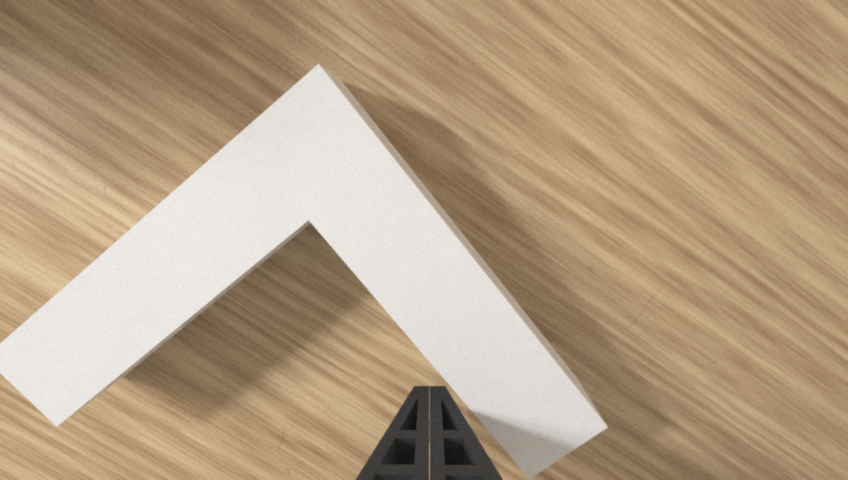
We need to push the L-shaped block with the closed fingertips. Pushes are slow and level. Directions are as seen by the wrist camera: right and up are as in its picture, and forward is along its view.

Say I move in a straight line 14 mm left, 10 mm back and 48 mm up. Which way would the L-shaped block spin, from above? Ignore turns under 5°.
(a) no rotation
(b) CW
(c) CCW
c
